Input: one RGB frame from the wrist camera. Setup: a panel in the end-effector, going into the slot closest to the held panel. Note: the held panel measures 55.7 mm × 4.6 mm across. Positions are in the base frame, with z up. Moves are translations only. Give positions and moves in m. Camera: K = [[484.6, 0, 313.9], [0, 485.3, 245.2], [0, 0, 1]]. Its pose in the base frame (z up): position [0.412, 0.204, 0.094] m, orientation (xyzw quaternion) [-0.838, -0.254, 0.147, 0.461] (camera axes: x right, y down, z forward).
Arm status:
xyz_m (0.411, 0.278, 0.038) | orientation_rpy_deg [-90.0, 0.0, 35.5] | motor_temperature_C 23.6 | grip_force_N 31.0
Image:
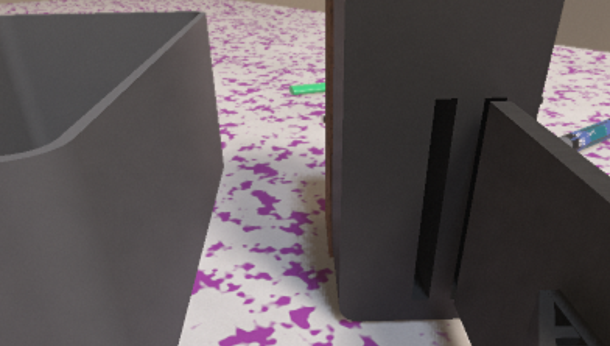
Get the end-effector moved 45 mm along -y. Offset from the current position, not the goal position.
(0.000, -0.045, 0.000)
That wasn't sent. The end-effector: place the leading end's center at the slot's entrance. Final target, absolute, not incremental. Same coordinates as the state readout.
(0.410, 0.280, 0.038)
